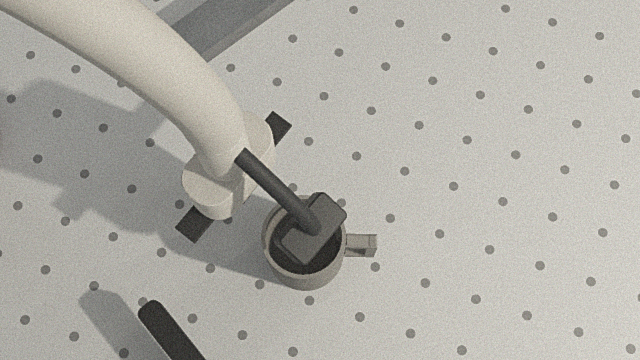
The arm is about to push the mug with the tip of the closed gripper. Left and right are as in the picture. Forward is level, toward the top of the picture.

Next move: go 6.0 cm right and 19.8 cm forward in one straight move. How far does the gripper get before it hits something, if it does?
All the way
